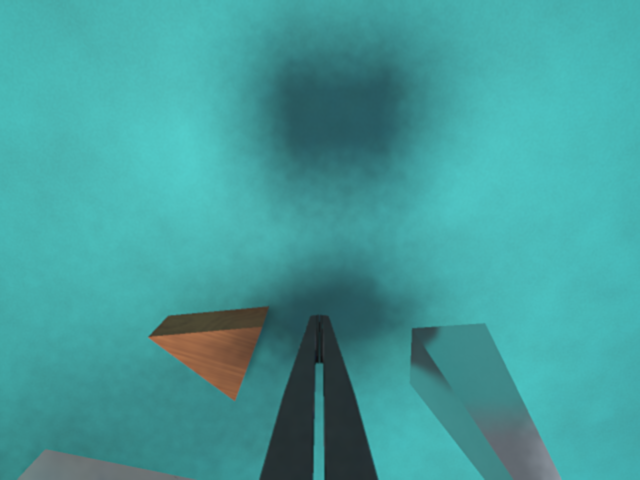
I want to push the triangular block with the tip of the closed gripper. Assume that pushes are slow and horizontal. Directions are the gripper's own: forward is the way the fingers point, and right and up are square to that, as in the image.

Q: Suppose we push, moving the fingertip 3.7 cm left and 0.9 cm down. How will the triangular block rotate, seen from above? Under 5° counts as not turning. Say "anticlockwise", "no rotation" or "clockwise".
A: anticlockwise
